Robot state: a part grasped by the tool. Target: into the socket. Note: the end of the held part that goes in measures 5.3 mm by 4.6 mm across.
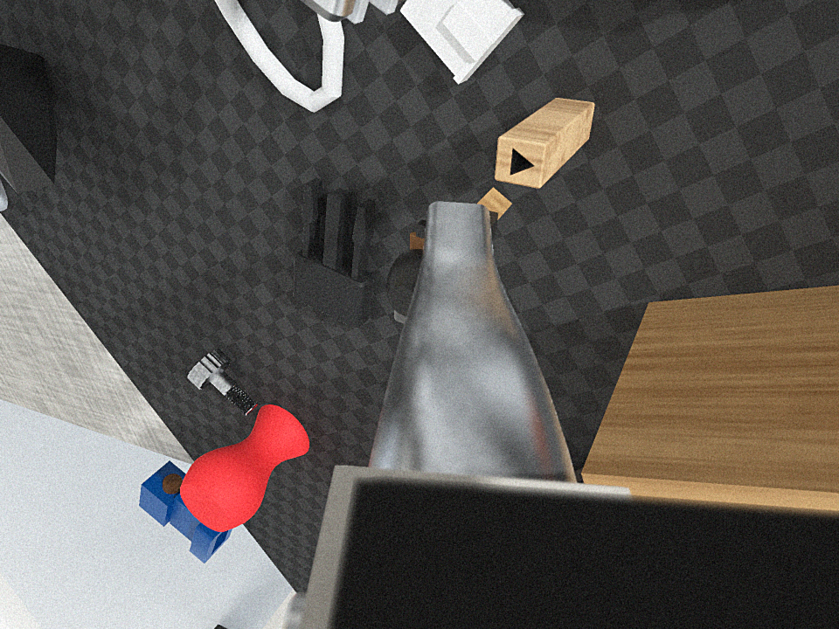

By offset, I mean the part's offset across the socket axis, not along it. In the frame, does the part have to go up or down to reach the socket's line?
It has to go up in the frame.

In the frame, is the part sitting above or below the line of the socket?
Below

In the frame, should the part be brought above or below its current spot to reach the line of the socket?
Above

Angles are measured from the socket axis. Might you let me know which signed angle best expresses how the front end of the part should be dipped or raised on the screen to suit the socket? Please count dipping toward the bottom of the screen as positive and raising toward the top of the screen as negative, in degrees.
+4°

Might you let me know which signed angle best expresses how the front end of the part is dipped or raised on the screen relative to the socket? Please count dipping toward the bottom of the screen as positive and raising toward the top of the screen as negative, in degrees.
-4°

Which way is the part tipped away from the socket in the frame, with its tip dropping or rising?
rising

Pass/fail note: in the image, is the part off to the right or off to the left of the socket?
Off to the left

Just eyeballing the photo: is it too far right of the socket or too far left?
It's too far left.
